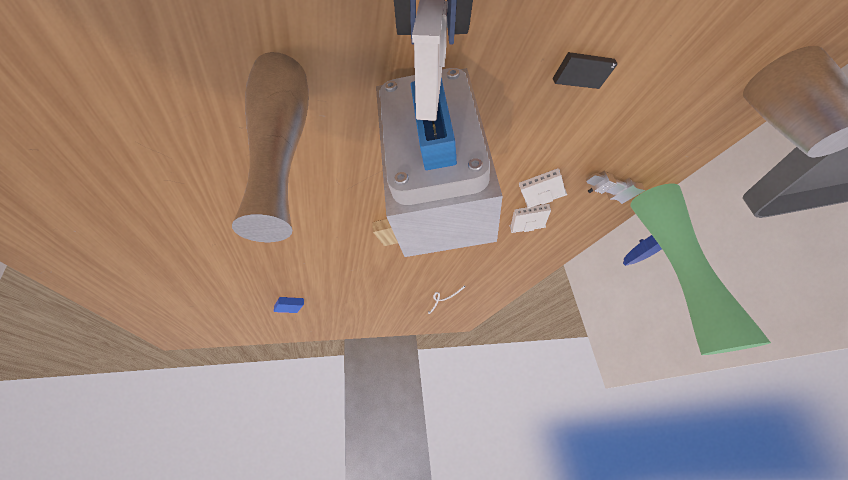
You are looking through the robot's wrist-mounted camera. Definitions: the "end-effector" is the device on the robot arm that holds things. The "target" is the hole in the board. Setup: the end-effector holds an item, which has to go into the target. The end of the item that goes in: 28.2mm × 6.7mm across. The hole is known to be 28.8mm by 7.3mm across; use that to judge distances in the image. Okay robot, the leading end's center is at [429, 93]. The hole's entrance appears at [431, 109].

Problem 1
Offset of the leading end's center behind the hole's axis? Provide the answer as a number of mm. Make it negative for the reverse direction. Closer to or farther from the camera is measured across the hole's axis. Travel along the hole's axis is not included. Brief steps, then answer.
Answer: Leading end at [429, 93], hole at [431, 109]
Gap along the axis ≈ 2.9 mm
Pushed straight in, it lands at [430, 100]
Its miss has a component of 8.9 px away from the viewer
Scale that way ≈ 1.98 px/mm
Offset = 8.9 / 1.98 = 4.5 mm
Answer: 4.5
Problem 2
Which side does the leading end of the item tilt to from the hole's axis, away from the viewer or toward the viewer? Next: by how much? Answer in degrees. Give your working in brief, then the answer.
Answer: Leading end at [429, 93]
20 mm back along its center line: [430, 35]
If it were straight, that would be at [421, 39]
The difference has a component of 2.5 px away from the viewer
At about 2.03 px/mm, that's 2.5 / 2.03 = 1.2 mm
Its back end leans asin(1.2 / 20) = 3° that way, so its leading end points toward the viewer
Answer: 3° toward
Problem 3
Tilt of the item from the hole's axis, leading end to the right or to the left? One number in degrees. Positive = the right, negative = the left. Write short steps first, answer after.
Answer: Leading end at [429, 93]
20 mm back along its center line: [430, 35]
If it were straight, that would be at [421, 39]
The difference has a component of 8.9 px to the right
At about 3.32 px/mm, that's 8.9 / 3.32 = 2.7 mm
Its back end leans asin(2.7 / 20) = 8° that way, so its leading end points to the left
Answer: -8
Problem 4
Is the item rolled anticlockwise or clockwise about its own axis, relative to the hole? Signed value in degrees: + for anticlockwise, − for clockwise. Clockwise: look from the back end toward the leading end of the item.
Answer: -12
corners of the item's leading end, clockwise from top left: [424, 69], [442, 70], [436, 121], [415, 120]
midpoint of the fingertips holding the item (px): [431, 29]
